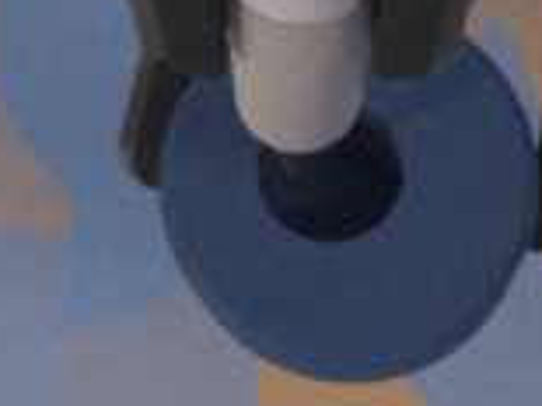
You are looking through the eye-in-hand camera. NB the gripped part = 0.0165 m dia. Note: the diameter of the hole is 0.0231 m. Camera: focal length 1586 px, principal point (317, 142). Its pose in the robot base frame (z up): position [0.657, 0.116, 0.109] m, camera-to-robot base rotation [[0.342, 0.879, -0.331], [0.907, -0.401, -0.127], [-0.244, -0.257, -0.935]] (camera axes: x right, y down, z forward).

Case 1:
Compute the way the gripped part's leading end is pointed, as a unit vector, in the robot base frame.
[-0.08, -0.25, -0.97]
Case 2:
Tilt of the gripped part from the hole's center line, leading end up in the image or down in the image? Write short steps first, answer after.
Leading end at (298, 170)
50 mm back along its center line: (299, 65)
If it were straight, that would be at (275, 83)
The difference has a component of 18.8 px up in the image
At about 7.76 px/mm, that's 18.8 / 7.76 = 2.4 mm
Its rear end leans asin(2.4 / 50) = 3° that way, so its leading end points down in the image
Answer: Down
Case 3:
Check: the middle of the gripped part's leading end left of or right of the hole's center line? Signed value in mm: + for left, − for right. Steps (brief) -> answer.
Leading end at (298, 170), hole at (330, 169)
Gap along the axis ≈ 2.2 mm
Pushed straight in, it lands at (299, 173)
Its miss has a component of 31.3 px left
Scale that way ≈ 6.41 px/mm
Offset = 31.3 / 6.41 = 4.9 mm
Answer: 4.9
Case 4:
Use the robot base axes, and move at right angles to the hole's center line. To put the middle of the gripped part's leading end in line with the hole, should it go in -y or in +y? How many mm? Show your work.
Move right ≈ 4.9 mm, along [0.35, 0.92, -0.20]
Move down in the image ≈ -0.6 mm, along [0.93, -0.36, -0.03]
y: 4.9 × 0.92 + -0.6 × -0.36 = 4.7 mm
Answer: 4.7 mm +y
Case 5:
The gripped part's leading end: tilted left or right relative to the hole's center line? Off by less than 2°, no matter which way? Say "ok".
Left
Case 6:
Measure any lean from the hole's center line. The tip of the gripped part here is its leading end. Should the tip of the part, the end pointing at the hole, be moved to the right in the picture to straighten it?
Yes
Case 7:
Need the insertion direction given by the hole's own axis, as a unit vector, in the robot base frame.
[-0.10, -0.18, -0.98]
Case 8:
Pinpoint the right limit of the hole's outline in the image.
(404, 168)
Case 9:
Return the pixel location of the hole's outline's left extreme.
(256, 170)
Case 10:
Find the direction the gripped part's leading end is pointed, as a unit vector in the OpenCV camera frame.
[-0.01, 0.28, 0.96]
